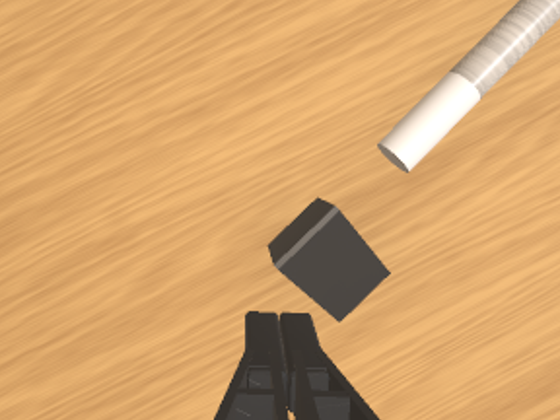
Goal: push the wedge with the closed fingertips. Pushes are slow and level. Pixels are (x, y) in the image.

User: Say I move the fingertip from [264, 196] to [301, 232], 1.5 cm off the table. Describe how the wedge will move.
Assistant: It slides along with almost no turn.
